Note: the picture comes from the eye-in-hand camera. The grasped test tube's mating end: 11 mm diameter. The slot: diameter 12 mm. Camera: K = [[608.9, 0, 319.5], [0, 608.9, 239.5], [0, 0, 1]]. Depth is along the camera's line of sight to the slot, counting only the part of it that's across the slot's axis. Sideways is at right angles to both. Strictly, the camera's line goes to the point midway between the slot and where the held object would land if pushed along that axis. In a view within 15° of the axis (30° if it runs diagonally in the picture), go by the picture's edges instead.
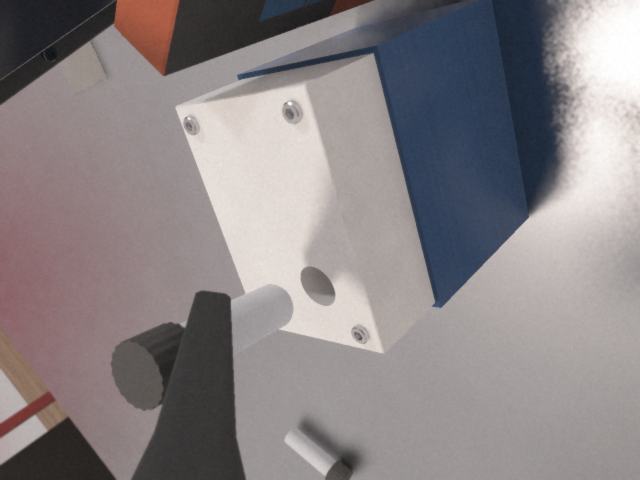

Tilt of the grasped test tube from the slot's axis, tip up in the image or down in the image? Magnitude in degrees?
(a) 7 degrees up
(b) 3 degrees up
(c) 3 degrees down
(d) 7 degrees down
d
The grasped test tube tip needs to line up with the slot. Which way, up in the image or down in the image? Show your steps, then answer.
Tip at [276, 304], slot at [317, 286]
Gap along the axis ≈ 14.2 mm
Pushed straight in, it lands at [313, 276]
Its miss has a component of 10.4 px up in the image
Scale that way ≈ 3.82 px/mm
Offset = 10.4 / 3.82 = 2.7 mm
Final answer: Down
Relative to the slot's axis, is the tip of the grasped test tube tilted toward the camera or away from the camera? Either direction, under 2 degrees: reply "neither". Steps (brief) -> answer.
If it were straight, the grasped test tube would be seen about 58° from end-on
It's seen about 40° from end-on
Its rear end leans 58 - 40 = 18° toward the camera, so its tip points away from the camera
Final answer: Away
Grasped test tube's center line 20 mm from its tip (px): [223, 331]
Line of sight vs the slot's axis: 54 degrees
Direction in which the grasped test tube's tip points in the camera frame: [0.52, -0.21, 0.83]
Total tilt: 20 degrees
